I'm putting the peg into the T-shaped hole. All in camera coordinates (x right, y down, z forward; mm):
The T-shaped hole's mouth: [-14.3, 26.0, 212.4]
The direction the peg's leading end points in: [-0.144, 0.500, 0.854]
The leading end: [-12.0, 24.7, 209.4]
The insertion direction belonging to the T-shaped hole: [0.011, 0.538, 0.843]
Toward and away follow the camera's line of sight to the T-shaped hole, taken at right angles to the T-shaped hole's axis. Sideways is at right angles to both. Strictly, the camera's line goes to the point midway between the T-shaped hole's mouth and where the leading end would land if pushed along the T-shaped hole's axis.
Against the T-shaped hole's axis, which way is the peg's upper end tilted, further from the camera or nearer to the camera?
nearer
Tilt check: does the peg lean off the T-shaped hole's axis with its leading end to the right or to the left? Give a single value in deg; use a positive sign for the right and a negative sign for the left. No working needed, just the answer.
-8.4
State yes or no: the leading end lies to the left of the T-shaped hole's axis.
no
